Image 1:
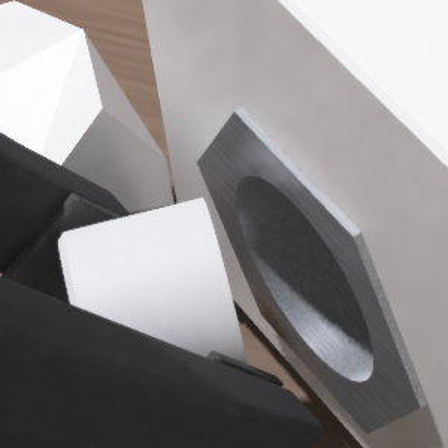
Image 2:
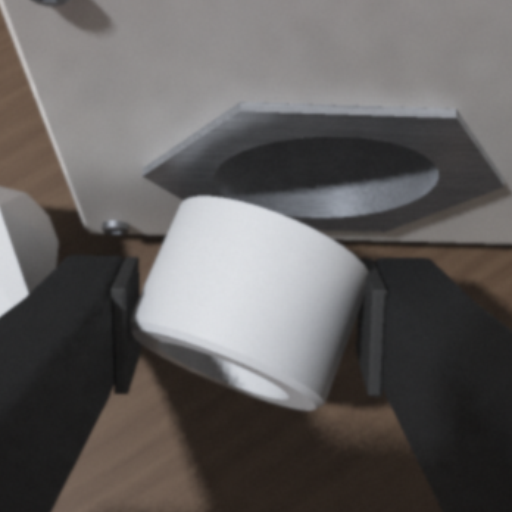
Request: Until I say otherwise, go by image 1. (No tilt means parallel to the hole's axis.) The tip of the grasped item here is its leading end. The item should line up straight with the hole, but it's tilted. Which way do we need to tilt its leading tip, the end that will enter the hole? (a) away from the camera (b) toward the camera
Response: a
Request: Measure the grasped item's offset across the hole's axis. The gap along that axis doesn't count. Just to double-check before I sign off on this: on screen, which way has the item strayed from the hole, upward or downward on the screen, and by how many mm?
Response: Upward, 2 mm
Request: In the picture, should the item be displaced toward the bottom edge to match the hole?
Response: Yes
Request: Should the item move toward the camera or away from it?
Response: toward
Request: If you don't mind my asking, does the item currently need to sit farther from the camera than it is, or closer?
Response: closer
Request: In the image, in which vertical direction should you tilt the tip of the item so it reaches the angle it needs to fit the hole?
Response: Up
